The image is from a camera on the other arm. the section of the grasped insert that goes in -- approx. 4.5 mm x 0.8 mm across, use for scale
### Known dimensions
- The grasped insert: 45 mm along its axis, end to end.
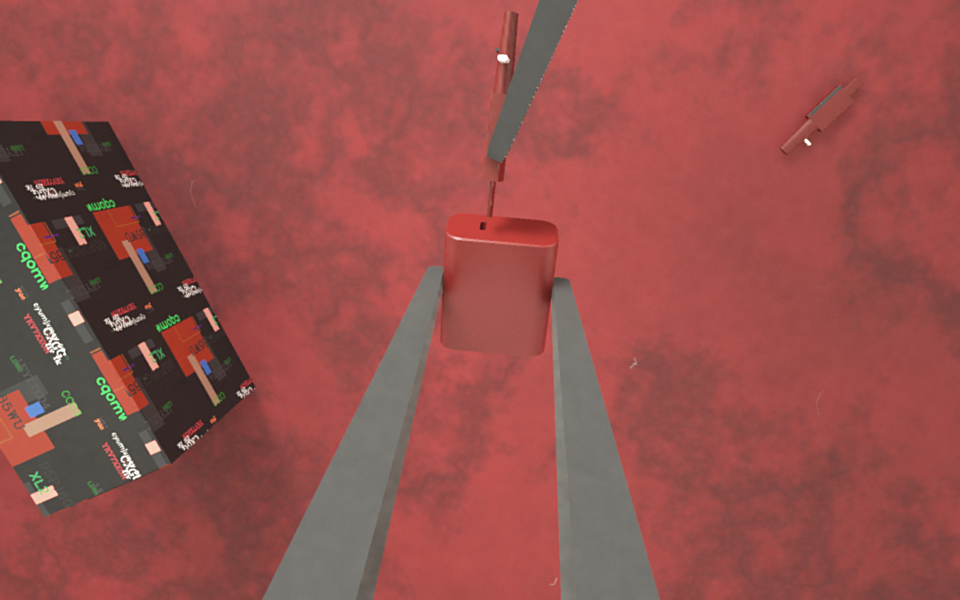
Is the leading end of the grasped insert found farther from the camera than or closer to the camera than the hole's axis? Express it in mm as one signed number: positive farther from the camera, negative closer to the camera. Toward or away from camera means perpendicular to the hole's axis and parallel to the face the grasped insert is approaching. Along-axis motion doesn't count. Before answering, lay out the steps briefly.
Tip at (489, 216), hole at (483, 225)
Gap along the axis ≈ 3.8 mm
Pushed straight in, it lands at (488, 231)
Its miss has a component of 5.4 px closer to the camera
Scale that way ≈ 1.67 px/mm
Offset = 5.4 / 1.67 = 3.2 mm
Final answer: -3.2

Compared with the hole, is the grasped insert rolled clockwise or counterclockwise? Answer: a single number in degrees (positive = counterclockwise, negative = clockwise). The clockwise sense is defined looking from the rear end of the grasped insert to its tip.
-7

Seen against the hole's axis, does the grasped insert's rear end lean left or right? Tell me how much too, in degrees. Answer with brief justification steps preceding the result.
Tip at (489, 216)
30 mm back along its center line: (503, 83)
If it were straight, that would be at (499, 85)
The difference has a component of 4.0 px right
At about 4.58 px/mm, that's 4.0 / 4.58 = 0.9 mm
Its rear end leans asin(0.9 / 30) = 2° that way, so its tip points left
Final answer: 2° right

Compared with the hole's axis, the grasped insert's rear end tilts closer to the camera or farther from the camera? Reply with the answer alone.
Farther

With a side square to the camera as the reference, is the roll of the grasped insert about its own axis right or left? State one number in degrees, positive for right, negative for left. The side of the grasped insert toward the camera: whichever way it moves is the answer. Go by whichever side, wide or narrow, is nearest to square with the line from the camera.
-8

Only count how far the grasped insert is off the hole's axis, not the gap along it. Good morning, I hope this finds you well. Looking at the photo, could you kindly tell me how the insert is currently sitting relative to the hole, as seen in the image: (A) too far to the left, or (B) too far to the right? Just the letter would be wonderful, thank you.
B

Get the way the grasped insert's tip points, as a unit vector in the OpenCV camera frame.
[-0.11, 0.98, 0.18]

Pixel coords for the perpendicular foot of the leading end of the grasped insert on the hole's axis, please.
(484, 211)

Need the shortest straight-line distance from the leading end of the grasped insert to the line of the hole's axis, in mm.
3.5
